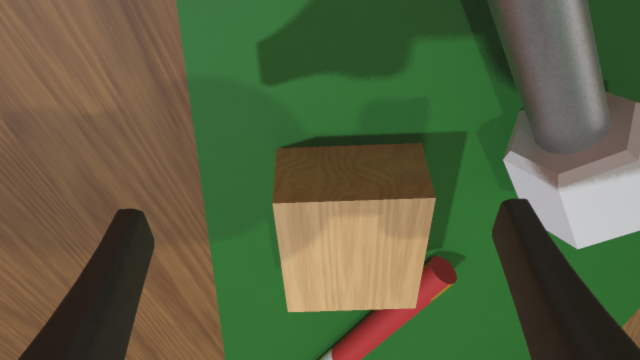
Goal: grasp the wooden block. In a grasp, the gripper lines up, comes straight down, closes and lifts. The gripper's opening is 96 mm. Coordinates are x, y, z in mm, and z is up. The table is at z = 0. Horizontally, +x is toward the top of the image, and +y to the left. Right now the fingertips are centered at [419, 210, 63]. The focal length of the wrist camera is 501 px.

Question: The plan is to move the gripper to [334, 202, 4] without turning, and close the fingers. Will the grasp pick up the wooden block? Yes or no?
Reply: Yes

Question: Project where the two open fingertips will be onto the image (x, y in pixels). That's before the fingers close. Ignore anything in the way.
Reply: [237, 249] and [438, 244]
